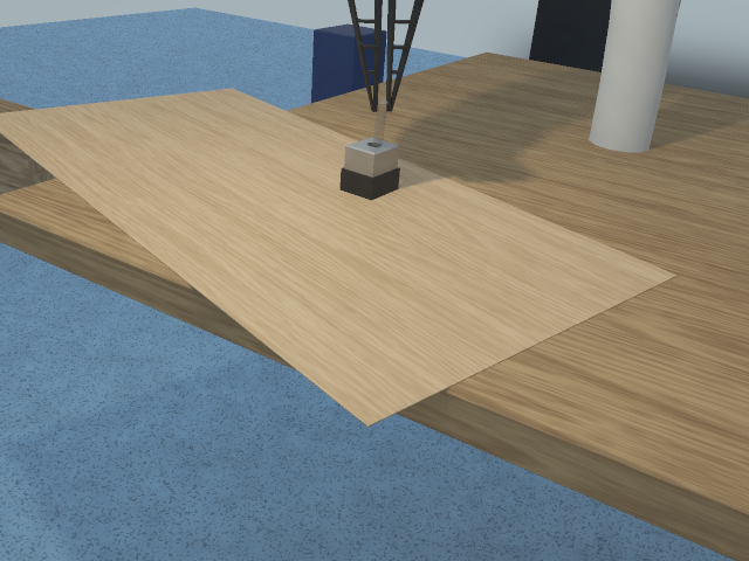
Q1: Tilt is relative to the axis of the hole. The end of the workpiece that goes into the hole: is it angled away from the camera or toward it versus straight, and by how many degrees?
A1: Away from the camera, 11.2°
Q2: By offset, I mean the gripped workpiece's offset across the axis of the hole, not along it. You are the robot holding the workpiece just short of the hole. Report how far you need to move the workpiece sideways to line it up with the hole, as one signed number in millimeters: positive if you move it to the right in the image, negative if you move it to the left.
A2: -2.4 mm
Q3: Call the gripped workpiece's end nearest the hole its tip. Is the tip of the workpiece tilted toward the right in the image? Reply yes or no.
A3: no
